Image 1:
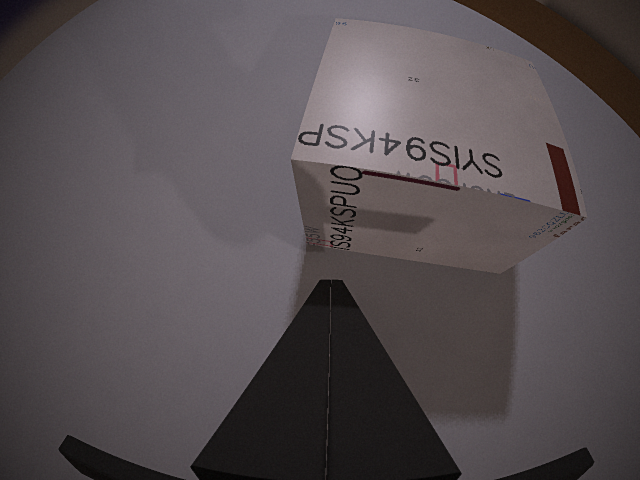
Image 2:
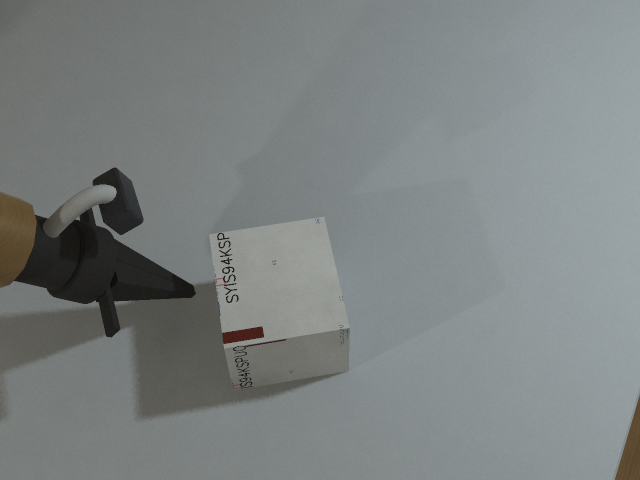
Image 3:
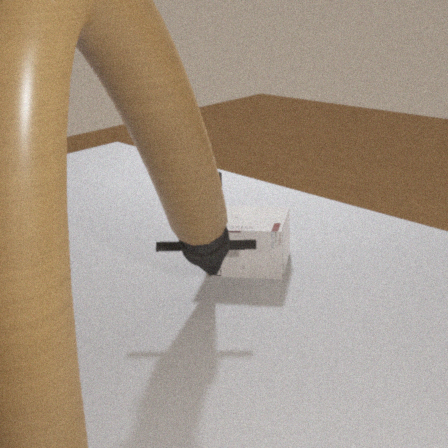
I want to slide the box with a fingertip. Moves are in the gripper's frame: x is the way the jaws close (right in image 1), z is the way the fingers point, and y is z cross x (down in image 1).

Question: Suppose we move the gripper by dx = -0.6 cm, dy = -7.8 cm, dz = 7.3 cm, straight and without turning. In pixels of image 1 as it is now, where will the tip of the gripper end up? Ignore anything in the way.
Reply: (323, 112)

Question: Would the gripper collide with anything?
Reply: Yes

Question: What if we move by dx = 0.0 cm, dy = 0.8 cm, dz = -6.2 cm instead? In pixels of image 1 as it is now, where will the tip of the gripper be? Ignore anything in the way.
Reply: (328, 406)

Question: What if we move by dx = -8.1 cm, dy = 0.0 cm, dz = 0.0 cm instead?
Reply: (170, 277)

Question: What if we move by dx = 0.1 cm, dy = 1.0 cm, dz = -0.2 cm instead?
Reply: (333, 304)

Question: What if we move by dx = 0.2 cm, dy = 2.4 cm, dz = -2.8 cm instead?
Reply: (333, 364)
